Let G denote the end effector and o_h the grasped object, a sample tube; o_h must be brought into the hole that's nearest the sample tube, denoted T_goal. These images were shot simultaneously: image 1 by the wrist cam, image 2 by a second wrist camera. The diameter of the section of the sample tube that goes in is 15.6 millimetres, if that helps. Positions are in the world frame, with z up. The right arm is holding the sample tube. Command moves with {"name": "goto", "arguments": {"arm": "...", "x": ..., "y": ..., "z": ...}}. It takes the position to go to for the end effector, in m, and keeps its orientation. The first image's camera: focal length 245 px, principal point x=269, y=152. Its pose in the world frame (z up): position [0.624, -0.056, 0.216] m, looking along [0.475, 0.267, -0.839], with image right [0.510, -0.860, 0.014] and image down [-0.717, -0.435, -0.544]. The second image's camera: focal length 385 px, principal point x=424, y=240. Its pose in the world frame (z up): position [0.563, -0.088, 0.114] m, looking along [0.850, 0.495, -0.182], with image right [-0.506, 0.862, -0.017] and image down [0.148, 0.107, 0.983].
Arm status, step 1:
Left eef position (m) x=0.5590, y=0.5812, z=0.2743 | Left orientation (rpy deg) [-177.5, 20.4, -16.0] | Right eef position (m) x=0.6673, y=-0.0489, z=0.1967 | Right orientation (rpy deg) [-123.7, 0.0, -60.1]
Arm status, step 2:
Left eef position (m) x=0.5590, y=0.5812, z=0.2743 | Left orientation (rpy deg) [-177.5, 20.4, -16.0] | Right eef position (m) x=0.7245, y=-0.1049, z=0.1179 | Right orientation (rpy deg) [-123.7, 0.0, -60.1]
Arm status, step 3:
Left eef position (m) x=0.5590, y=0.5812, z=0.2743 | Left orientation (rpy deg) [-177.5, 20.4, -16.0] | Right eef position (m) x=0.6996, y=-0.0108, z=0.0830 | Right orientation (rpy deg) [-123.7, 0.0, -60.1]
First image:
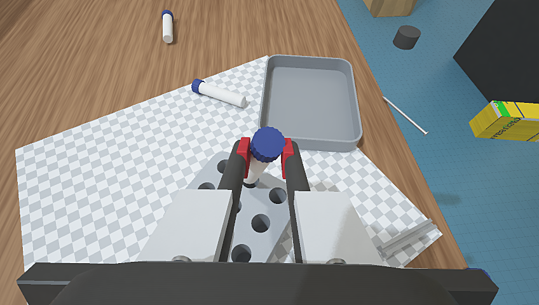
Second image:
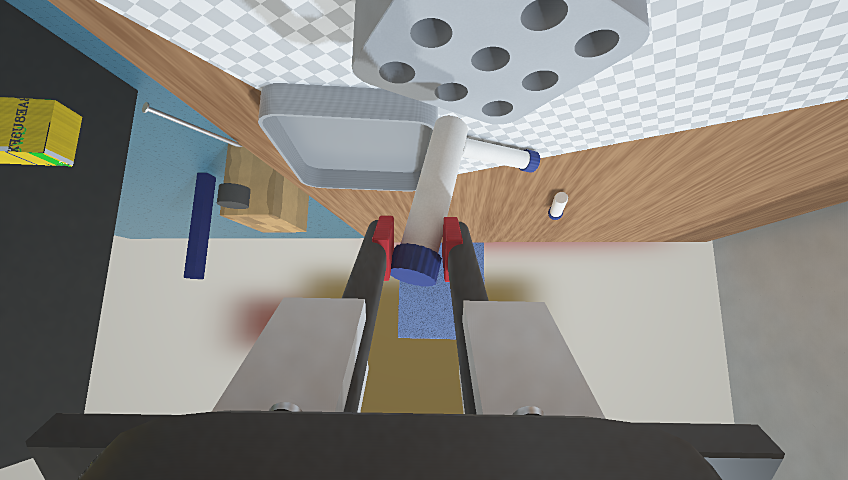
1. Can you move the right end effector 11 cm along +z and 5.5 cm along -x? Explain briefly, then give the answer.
Now at x=0.6996, y=-0.0108, z=0.0830
Move by x=-0.0550, y=0.0000, z=0.1100
x: 0.6996 - 0.0550 = 0.6446
y: -0.0108 + 0.0000 = -0.0108
z: 0.0830 + 0.1100 = 0.1930
=> {"name": "goto", "arguments": {"arm": "right", "x": 0.6446, "y": -0.0108, "z": 0.1930}}

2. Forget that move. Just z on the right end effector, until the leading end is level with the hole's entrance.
{"name": "goto", "arguments": {"arm": "right", "x": 0.6996, "y": -0.0108, "z": 0.0629}}

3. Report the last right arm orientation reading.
[-123.7, 0.0, -60.1]
